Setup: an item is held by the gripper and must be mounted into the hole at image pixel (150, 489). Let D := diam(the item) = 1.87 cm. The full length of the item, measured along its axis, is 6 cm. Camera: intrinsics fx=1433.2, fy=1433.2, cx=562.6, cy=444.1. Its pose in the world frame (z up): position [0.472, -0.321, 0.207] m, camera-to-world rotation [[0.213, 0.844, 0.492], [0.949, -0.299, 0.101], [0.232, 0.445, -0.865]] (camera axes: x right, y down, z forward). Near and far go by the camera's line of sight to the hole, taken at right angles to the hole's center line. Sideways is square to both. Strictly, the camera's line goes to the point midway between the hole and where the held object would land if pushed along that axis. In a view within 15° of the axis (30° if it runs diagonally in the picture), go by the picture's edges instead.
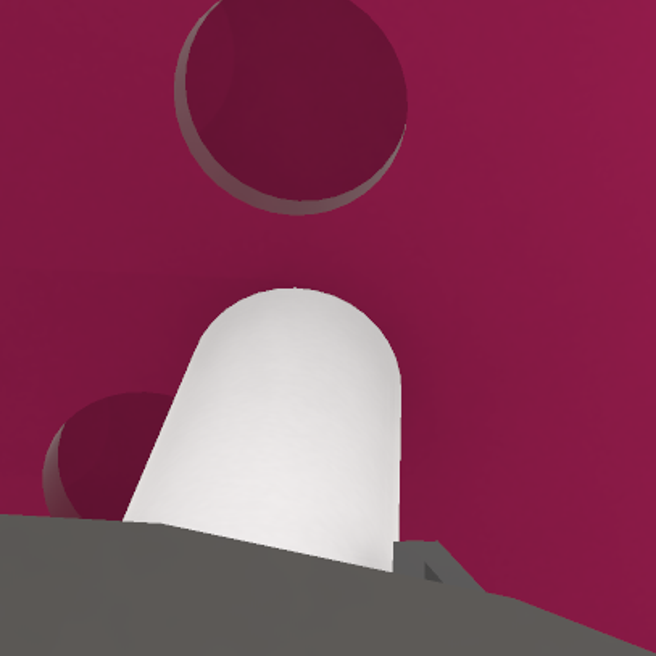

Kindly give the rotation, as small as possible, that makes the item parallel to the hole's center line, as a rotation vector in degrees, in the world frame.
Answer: [2, 0, 0]
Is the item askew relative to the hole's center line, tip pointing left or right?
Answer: left
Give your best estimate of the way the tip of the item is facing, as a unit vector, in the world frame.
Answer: [0.10, 0.12, -0.99]
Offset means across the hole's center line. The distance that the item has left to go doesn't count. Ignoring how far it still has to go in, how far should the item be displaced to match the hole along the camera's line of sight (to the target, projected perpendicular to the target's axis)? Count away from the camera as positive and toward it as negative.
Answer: +16 mm
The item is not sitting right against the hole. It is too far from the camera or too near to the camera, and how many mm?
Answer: Too near to the camera, by 16 mm.
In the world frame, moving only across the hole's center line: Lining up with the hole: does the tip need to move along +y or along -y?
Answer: -y
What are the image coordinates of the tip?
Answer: (296, 388)
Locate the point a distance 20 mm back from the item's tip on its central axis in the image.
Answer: (276, 480)
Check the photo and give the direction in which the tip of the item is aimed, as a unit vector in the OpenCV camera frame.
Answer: [-0.10, -0.39, 0.92]
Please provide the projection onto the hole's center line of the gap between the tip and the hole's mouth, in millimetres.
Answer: 2 mm
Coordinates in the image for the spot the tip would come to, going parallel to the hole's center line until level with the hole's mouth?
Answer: (298, 380)
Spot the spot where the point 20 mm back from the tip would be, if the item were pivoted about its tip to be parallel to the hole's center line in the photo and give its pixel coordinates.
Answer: (268, 480)
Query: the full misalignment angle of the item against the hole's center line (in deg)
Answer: 2°
